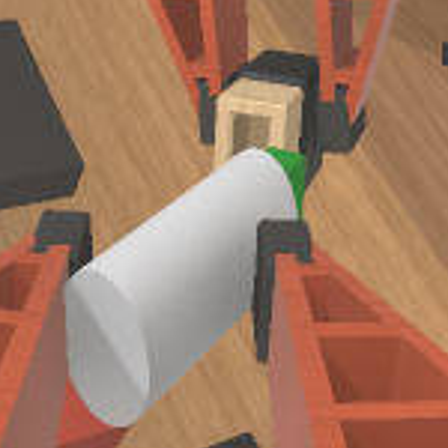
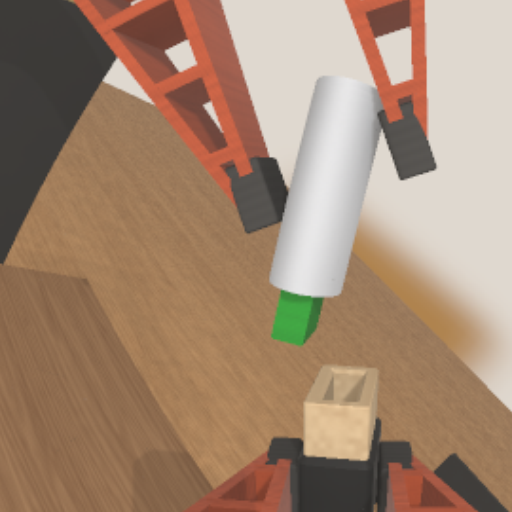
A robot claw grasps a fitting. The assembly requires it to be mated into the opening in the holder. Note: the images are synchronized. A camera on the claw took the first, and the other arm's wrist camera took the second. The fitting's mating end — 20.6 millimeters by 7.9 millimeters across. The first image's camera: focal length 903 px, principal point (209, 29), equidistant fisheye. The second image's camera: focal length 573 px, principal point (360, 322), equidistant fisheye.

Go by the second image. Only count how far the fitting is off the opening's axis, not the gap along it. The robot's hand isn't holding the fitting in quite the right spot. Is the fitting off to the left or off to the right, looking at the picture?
It's off to the left.
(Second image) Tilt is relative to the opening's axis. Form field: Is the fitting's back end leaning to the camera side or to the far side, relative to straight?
The back end leans 2° to the far side.
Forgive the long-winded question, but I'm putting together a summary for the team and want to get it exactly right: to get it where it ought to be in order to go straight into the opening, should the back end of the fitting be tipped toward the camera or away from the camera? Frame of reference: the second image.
Toward
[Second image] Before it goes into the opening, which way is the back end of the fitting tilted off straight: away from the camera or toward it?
The back end is tilted 2° away from the camera.
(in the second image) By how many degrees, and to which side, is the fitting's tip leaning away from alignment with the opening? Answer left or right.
12 degrees, left
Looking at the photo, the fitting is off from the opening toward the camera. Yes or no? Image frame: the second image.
No
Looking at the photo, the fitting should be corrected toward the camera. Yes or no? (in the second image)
Yes
